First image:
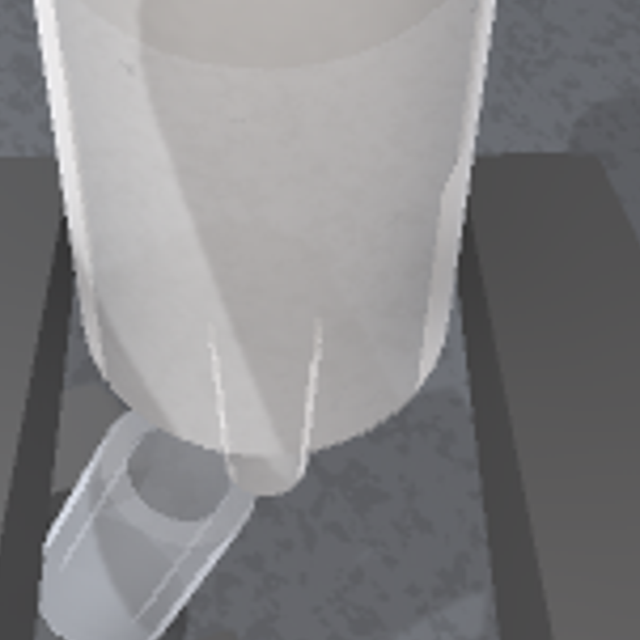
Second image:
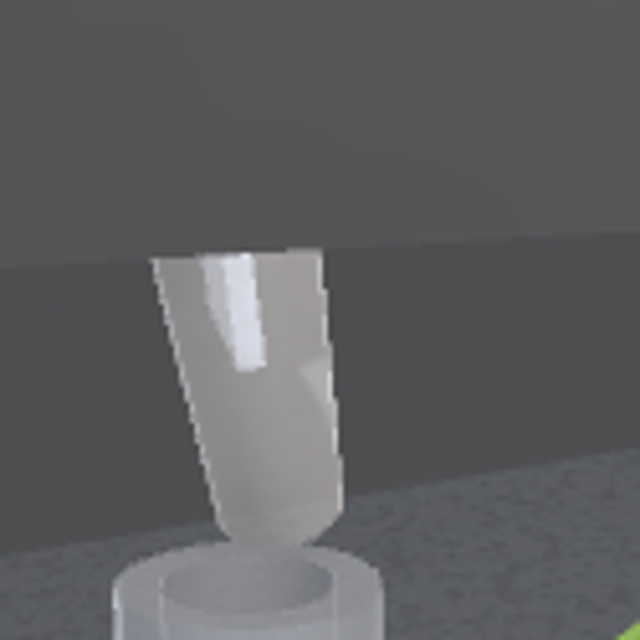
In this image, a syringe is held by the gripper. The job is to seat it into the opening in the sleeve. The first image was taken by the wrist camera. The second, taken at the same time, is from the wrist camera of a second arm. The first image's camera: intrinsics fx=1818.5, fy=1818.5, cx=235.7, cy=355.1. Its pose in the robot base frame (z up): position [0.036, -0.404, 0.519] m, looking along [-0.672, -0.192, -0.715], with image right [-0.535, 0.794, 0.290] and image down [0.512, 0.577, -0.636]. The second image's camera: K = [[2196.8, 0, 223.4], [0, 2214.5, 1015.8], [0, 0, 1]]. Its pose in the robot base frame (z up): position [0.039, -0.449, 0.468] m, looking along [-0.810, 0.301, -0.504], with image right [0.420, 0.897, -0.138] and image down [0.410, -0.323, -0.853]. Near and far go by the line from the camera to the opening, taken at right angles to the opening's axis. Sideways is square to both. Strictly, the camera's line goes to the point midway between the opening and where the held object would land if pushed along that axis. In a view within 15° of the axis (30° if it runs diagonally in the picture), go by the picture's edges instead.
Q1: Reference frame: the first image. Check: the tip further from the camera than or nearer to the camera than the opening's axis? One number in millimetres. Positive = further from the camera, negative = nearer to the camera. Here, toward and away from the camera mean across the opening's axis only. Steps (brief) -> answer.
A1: The first image: tip at (265, 460), opening at (179, 473)
The second image: tip at (280, 507), opening at (247, 583)
Let g be the gap along the axis, d the offset away from the first image's camera, and s the offset to the right in the first image
s ≈ 3.5 mm
In the first image it looks 3.2 mm out along the axis: 0.6 g + 0.8 d - 0.02 s = 3.2
In the second image it looks 2.6 mm out along the axis: 0.95 g + 0.27 d + 0.17 s = 2.6
Solving: g = 1.2 mm, d = 3.2 mm
=> +3.2
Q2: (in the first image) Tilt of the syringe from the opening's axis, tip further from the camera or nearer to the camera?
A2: Further
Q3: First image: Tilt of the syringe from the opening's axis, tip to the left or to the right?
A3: Right
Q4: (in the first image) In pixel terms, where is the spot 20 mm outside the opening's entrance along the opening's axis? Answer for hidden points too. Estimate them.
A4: (322, 257)
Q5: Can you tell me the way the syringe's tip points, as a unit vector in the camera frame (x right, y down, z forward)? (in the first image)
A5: [0.02, 0.55, 0.84]
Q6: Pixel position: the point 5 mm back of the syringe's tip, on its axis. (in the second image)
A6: (259, 386)
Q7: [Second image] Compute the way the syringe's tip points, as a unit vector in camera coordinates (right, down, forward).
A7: [0.16, 0.63, 0.76]
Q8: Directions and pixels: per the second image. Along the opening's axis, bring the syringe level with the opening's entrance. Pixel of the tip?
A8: (280, 539)
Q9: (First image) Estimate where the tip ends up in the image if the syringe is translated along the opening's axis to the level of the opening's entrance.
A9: (258, 470)
